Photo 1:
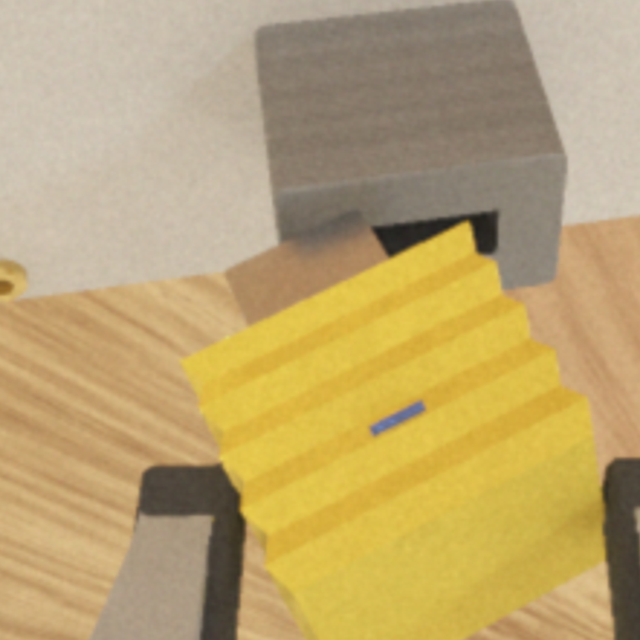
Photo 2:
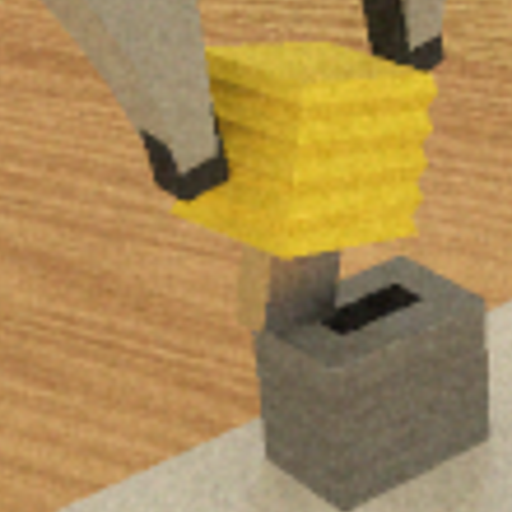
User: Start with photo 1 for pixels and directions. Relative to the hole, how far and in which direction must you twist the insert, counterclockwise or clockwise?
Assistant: Twist it 9° clockwise.

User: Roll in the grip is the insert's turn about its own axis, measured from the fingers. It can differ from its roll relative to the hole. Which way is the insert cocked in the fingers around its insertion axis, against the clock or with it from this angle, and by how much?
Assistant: Against the clock, 10°

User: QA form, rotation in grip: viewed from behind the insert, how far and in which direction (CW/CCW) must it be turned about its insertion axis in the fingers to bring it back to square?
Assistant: 10° CW

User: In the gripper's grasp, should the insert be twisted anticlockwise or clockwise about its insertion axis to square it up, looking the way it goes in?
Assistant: Clockwise

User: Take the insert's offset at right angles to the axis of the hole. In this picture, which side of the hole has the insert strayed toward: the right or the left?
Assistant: It has strayed toward the left.

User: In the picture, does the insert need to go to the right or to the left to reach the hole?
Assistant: It needs to go to the right.

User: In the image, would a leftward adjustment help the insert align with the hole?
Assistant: No

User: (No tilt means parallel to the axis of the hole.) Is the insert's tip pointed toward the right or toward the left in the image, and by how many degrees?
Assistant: Toward the left, 16°

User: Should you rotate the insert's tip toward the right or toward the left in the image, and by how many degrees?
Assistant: Toward the right, 16°

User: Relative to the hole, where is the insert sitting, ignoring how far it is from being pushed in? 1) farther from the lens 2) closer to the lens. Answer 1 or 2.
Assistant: 2

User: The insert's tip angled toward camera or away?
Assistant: away

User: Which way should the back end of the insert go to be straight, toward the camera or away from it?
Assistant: Away from the camera, by 2°.
